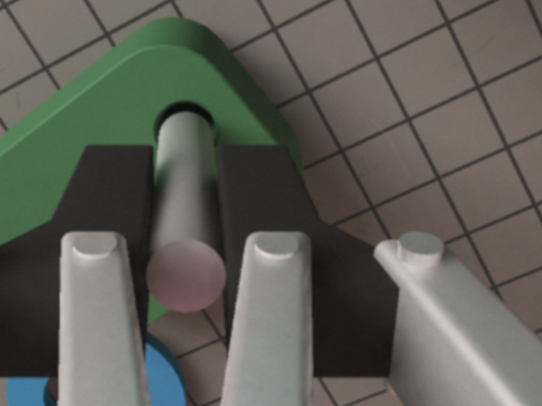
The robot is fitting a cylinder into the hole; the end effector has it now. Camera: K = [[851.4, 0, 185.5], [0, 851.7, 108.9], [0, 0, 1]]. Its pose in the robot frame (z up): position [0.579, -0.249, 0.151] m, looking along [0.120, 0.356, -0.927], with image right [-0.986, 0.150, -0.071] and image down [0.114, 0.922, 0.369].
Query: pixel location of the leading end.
(186, 137)
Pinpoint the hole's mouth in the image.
(186, 131)
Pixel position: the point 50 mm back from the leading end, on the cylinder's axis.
(186, 275)
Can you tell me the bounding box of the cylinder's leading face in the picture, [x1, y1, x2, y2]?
[159, 112, 212, 162]
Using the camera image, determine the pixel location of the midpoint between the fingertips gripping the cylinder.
(186, 181)
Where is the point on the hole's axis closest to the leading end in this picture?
(185, 136)
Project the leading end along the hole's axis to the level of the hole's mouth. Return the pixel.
(186, 132)
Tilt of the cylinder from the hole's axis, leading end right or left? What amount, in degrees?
left, 3 deg
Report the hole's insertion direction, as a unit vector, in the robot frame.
[0.00, 0.00, -1.00]
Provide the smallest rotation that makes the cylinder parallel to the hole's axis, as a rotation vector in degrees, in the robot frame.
[-5, 5, 0]
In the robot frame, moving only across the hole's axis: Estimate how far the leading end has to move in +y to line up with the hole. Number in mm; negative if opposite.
0
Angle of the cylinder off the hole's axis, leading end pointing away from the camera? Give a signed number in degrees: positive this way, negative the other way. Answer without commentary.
+6
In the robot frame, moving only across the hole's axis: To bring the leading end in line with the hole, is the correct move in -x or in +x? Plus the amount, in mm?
0 mm
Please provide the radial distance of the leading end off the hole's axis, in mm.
0 mm
